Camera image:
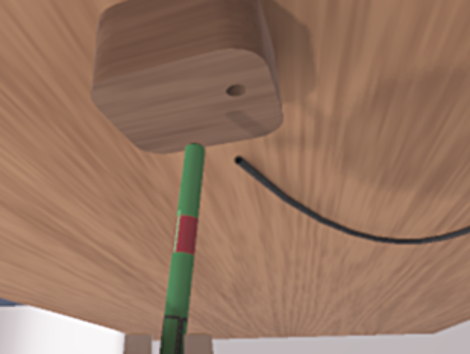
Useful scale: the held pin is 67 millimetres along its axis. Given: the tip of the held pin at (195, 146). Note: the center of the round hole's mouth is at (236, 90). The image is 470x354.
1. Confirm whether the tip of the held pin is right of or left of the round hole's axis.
left
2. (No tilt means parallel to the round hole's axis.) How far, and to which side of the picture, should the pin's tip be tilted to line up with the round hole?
8° to the left
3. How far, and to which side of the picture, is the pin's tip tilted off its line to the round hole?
8° to the right
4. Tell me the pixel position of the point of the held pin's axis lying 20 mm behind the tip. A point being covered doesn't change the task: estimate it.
(186, 224)
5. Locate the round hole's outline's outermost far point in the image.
(236, 96)
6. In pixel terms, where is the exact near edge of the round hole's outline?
(236, 84)
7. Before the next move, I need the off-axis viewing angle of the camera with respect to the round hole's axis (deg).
55
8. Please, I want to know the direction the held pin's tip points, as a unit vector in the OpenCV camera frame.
[0.13, -0.87, 0.47]
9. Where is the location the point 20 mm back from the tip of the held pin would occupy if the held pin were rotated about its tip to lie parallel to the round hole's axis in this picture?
(198, 224)
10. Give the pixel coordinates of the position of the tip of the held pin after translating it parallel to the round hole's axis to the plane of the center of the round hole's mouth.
(193, 91)
